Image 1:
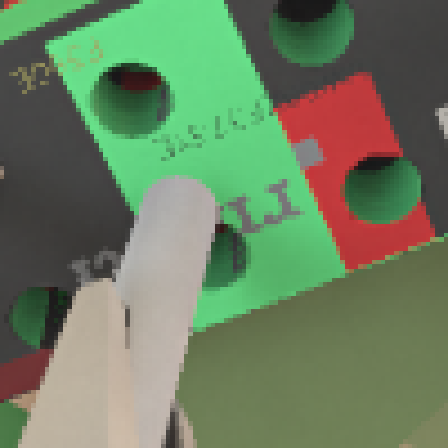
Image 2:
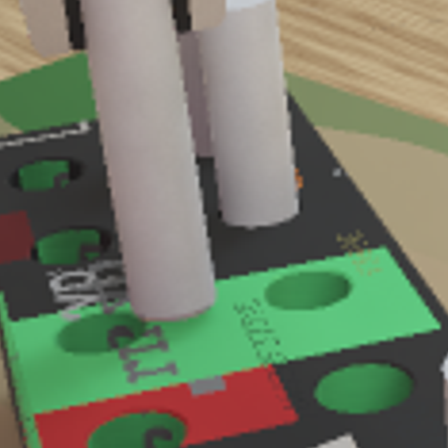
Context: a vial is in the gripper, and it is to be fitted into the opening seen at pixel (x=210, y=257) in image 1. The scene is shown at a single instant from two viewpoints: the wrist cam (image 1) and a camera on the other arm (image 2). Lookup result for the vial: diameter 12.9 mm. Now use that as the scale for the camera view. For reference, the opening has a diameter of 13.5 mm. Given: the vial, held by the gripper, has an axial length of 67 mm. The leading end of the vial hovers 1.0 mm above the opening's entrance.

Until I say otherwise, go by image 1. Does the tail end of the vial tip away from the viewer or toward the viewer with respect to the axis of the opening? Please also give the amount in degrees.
3.3° away

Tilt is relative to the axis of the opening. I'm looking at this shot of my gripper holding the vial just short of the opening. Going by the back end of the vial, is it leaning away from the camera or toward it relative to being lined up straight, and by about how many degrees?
Away from the camera, 3.3°

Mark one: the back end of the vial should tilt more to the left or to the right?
right

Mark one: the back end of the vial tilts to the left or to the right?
left

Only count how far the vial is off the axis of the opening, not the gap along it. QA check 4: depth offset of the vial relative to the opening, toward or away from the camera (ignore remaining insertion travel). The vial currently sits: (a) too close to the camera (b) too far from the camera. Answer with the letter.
a

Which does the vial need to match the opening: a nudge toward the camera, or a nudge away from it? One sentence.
It needs a nudge away from the camera.

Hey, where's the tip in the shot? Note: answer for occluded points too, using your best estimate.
(181, 206)

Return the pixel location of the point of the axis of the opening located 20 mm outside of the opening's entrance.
(211, 318)

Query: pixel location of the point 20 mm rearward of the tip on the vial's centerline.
(162, 270)

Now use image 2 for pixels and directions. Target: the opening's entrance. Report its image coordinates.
(100, 330)

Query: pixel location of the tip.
(175, 308)

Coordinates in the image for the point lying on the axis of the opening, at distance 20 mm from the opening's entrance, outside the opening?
(79, 208)

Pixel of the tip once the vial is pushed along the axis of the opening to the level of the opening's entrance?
(175, 313)

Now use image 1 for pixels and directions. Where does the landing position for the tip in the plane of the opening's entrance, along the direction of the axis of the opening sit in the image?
(181, 203)

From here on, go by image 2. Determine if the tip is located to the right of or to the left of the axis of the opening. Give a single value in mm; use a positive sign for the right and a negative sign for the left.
11.5

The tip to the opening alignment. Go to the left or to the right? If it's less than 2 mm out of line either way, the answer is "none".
left
